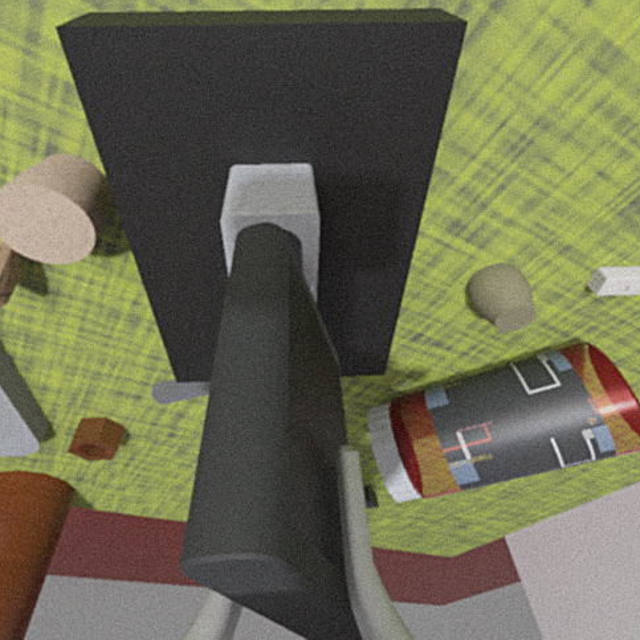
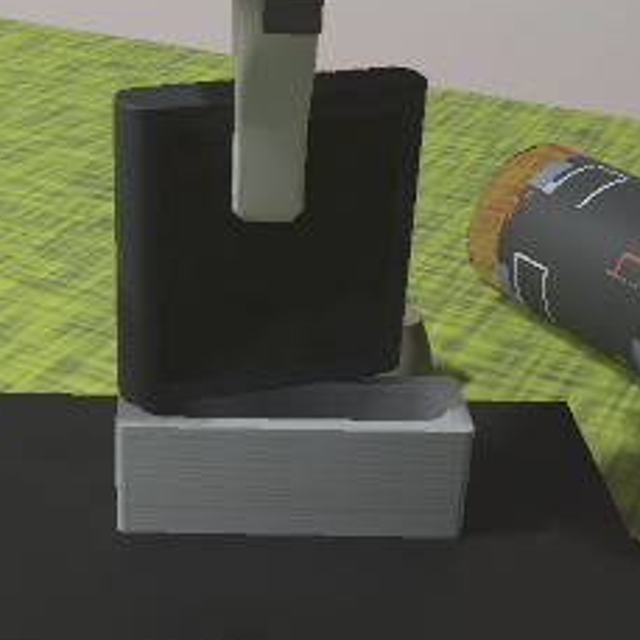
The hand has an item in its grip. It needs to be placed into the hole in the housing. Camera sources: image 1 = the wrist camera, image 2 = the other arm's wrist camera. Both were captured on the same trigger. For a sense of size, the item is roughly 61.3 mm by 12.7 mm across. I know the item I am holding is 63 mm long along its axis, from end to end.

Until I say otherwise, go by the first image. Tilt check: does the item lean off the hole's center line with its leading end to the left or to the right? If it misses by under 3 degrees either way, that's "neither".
neither

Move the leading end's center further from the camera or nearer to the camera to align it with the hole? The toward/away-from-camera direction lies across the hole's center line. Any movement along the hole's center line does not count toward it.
further

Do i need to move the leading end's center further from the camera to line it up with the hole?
yes

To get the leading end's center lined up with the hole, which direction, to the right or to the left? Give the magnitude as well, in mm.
5 mm left

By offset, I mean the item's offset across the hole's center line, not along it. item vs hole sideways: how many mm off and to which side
5 mm, right

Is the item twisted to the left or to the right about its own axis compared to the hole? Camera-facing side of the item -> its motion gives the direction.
left

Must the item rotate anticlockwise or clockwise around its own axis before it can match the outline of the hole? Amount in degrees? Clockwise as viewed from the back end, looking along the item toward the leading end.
17 degrees clockwise

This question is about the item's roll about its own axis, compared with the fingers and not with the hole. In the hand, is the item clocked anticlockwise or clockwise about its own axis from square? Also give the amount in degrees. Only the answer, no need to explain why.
17 degrees anticlockwise

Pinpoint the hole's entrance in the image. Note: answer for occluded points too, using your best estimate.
(275, 316)

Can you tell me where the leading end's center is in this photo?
(294, 308)

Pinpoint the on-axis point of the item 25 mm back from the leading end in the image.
(295, 390)

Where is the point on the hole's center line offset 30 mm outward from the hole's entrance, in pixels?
(275, 415)

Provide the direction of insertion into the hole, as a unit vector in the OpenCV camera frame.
[-0.04, -0.62, 0.78]

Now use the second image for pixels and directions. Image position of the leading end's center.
(261, 376)

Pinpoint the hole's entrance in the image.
(291, 400)

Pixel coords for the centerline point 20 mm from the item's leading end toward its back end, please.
(264, 290)

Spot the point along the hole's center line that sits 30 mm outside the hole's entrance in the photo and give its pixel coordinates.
(299, 267)

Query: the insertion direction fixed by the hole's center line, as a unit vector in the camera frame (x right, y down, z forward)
[-0.01, 0.88, 0.47]

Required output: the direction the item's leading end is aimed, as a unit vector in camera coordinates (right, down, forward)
[-0.01, 0.87, 0.49]

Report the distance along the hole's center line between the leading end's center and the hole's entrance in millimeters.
3 mm

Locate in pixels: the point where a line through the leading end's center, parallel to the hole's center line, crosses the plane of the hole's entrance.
(260, 387)

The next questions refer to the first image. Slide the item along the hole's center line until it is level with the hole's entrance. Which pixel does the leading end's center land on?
(293, 301)
